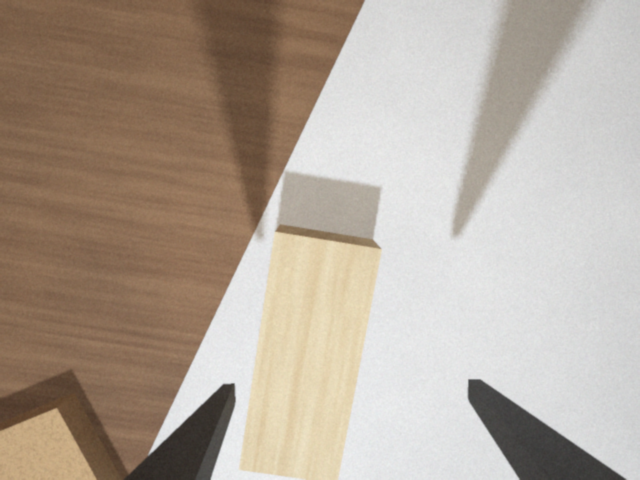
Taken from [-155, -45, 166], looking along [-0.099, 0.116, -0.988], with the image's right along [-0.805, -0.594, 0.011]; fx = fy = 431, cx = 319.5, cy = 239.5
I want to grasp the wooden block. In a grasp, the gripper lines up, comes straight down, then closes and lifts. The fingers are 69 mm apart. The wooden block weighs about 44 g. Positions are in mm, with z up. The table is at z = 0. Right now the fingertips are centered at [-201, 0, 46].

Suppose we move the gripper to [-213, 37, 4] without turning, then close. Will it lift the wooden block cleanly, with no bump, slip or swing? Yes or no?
Yes

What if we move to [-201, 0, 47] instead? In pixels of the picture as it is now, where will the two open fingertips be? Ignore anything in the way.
[235, 393] and [468, 389]

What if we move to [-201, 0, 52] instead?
[232, 401] and [474, 397]
